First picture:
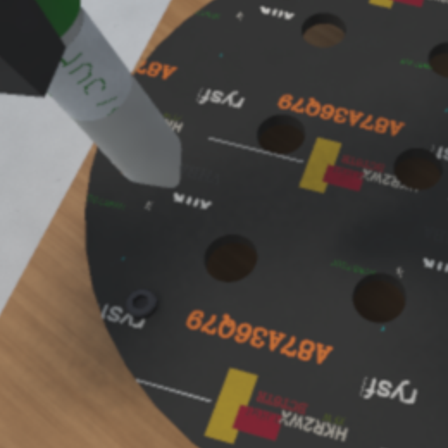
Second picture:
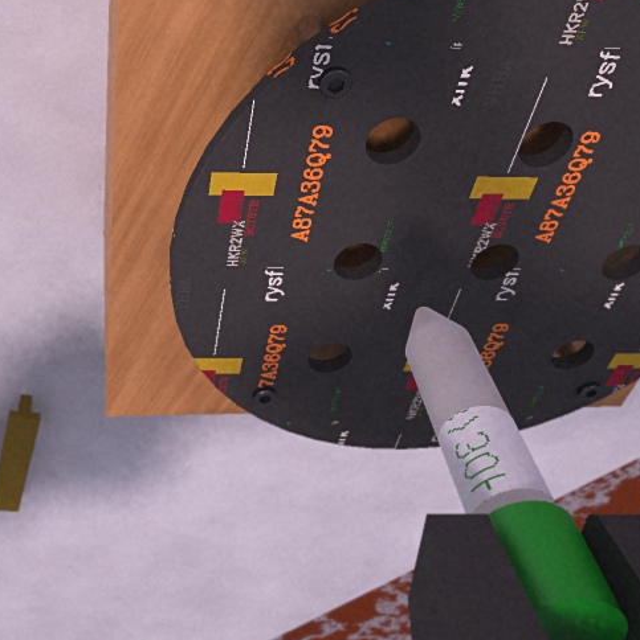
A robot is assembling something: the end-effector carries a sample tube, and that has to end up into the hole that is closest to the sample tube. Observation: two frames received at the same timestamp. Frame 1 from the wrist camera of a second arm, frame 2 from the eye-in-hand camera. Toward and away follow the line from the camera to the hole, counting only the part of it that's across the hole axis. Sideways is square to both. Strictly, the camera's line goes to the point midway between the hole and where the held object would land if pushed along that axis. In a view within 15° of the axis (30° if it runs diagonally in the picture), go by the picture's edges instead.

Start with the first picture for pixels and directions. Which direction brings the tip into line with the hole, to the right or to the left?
right
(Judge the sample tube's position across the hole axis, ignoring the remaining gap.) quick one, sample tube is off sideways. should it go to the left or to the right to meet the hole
to the right
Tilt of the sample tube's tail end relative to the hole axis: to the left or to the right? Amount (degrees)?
11 degrees left
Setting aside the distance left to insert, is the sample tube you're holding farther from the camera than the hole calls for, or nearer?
Nearer
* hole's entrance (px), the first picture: [230, 257]
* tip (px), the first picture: [172, 181]
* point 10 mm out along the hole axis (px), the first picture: [223, 235]
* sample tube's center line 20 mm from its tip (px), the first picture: [112, 109]
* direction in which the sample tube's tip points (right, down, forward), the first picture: [0.14, 0.45, 0.88]
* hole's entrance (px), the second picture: [393, 141]
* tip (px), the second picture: [422, 312]
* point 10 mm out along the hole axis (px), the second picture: [408, 172]
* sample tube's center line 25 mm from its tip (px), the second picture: [477, 436]
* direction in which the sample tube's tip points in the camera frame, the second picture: [0.00, -0.49, 0.87]
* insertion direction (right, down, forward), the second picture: [-0.08, -0.63, 0.77]
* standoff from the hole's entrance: 45 mm
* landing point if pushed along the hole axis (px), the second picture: [348, 142]
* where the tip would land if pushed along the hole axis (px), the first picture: [216, 297]
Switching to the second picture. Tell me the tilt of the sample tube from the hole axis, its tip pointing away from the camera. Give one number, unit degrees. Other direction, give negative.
11
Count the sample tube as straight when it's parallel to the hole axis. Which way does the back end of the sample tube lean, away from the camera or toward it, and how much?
Toward the camera, 11 degrees.
